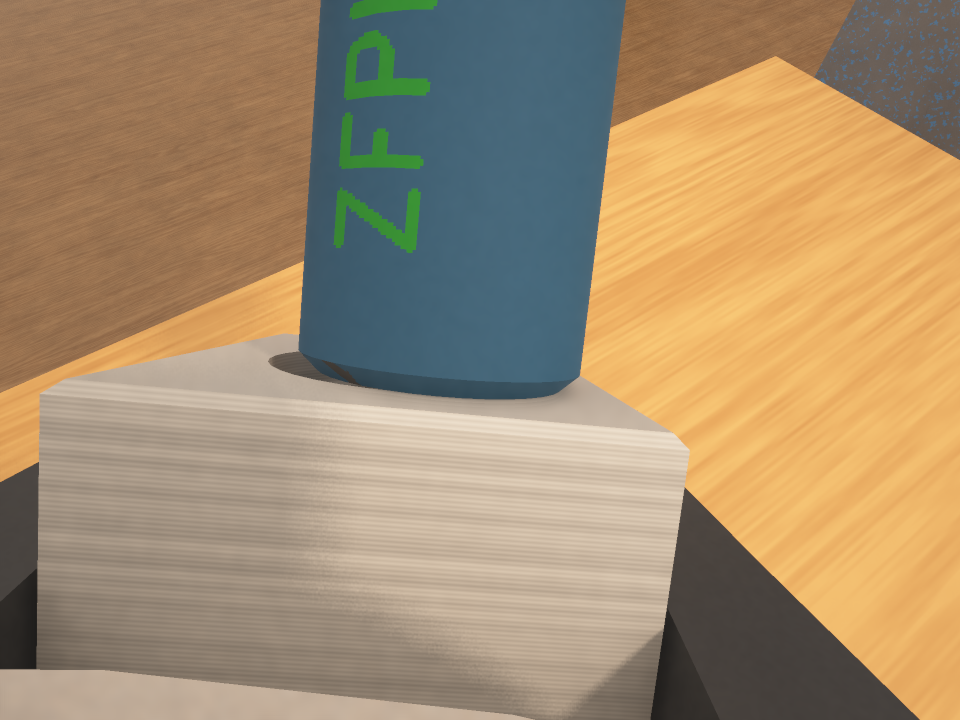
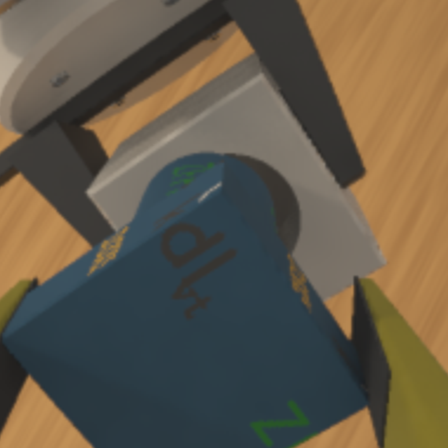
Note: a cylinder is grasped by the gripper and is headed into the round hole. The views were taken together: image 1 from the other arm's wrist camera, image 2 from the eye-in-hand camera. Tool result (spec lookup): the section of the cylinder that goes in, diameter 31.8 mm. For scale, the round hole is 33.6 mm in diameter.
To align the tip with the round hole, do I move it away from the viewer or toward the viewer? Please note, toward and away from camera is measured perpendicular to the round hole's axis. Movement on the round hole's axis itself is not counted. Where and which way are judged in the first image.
Away

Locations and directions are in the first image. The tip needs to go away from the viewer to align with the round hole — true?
Yes

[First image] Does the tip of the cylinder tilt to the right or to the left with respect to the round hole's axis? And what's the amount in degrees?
0°

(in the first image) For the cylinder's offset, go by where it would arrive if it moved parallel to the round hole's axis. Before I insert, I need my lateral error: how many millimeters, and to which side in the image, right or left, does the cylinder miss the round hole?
3.3 mm, right
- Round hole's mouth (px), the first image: (413, 368)
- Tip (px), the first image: (440, 374)
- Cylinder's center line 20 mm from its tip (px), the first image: (457, 199)
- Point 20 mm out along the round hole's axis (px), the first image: (427, 204)
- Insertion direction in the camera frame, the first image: [-0.10, 0.99, 0.11]
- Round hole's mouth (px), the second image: (230, 222)
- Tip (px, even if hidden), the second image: (207, 215)
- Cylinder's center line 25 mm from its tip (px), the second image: (202, 251)
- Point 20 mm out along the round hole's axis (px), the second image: (228, 251)
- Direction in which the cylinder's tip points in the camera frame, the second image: [0.00, -0.43, 0.90]
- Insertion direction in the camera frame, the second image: [0.00, -0.43, 0.90]
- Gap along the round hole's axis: 0.1 mm
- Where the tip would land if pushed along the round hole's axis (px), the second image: (207, 215)
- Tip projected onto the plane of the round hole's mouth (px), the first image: (440, 376)
